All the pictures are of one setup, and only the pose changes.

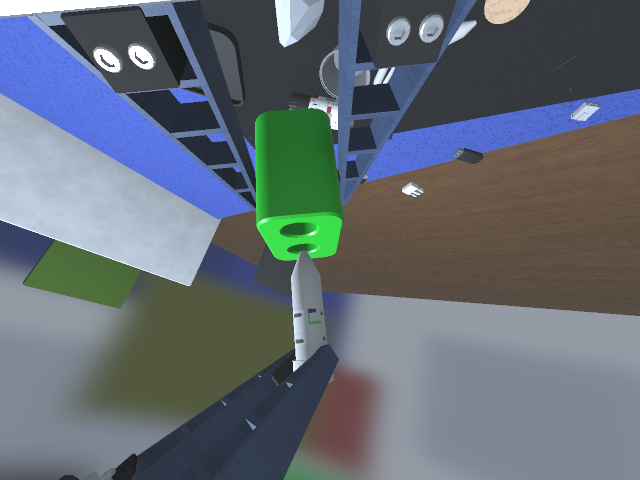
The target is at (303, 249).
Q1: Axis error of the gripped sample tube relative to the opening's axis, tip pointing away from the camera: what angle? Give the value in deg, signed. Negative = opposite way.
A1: 0
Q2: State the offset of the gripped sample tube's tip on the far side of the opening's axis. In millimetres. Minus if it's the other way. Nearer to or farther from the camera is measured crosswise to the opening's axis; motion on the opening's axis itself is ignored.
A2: 0.0

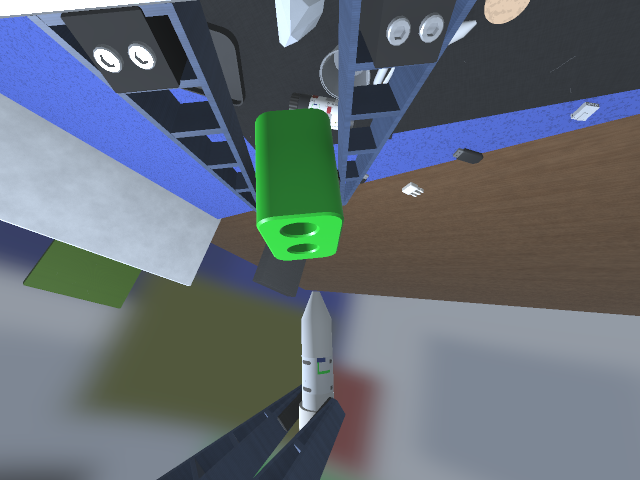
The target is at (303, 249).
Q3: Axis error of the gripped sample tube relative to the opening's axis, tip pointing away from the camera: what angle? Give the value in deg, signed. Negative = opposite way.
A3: -7
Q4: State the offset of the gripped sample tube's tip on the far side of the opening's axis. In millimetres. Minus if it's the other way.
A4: 2.7

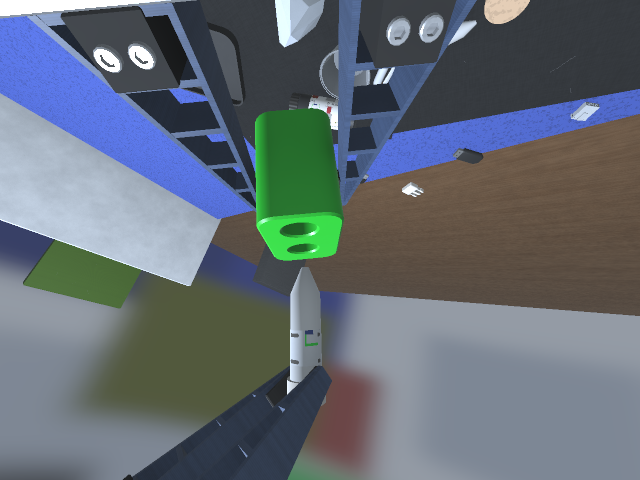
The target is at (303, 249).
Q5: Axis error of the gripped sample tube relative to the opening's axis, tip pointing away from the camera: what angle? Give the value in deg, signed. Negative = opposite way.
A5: -5
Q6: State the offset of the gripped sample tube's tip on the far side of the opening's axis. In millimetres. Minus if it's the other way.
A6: -0.2

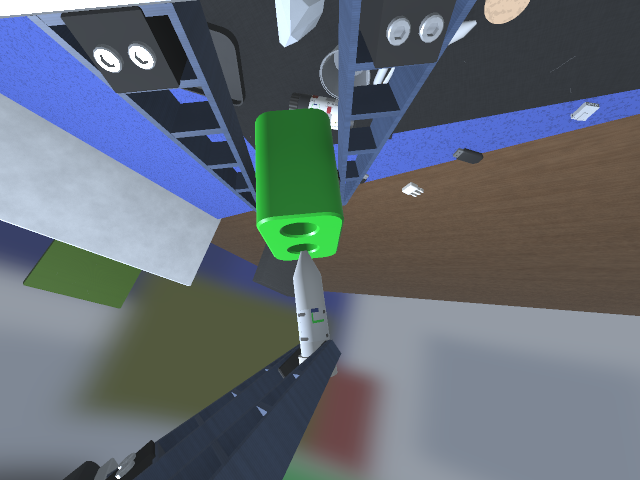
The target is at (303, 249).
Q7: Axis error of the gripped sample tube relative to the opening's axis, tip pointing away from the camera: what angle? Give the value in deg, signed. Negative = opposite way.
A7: -6
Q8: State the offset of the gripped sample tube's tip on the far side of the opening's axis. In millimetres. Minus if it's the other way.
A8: 2.9

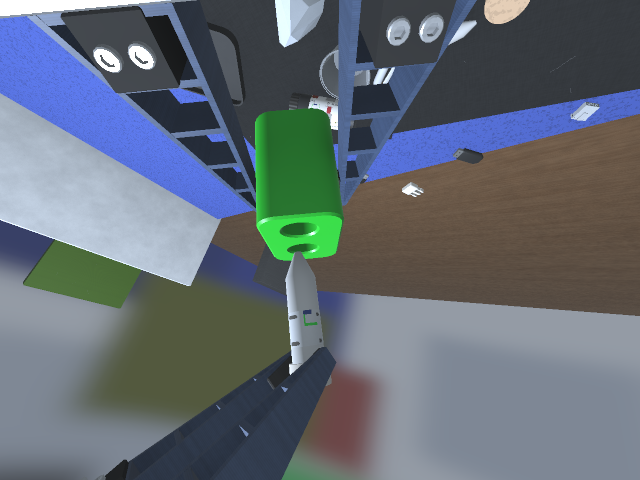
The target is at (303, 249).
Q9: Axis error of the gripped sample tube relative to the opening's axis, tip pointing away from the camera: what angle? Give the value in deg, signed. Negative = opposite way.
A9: 1
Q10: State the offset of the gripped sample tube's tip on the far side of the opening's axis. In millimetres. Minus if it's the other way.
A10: -1.4

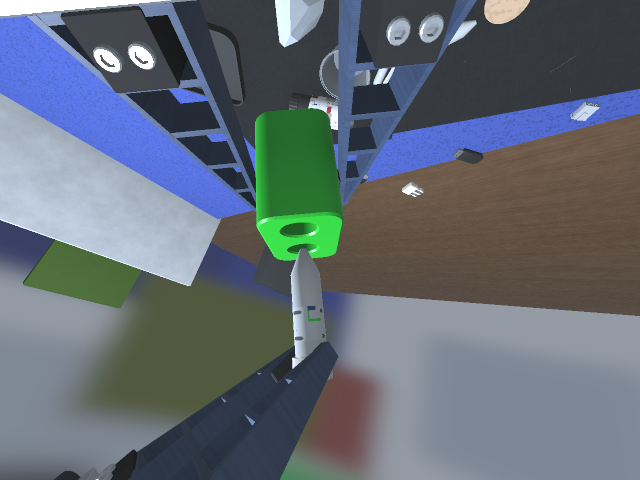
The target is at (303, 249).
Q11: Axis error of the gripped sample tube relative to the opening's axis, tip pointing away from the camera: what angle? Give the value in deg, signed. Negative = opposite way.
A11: 0
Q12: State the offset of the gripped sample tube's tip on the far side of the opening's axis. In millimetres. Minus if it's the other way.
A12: -0.1

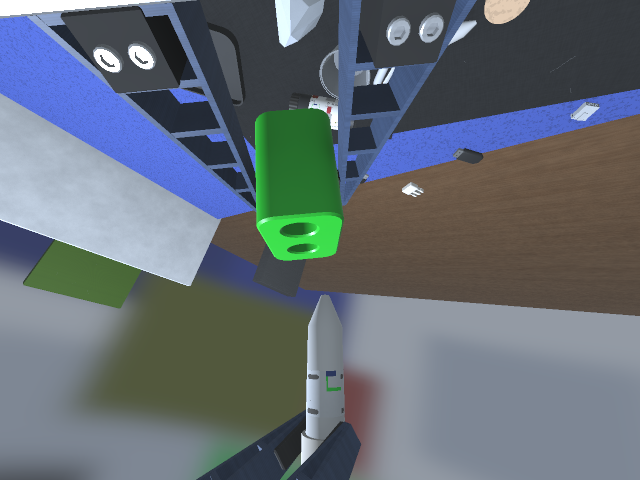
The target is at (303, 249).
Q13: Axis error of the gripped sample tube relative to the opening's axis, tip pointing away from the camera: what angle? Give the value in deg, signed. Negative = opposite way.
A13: 3
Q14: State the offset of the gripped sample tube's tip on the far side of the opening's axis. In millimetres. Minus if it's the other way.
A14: -10.2

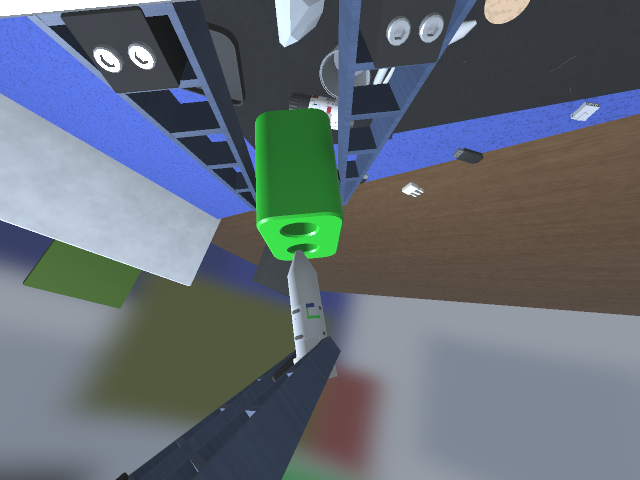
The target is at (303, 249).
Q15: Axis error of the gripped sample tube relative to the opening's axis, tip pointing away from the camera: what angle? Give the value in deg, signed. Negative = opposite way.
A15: 7
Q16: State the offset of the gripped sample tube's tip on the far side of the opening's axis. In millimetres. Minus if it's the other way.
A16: 1.8
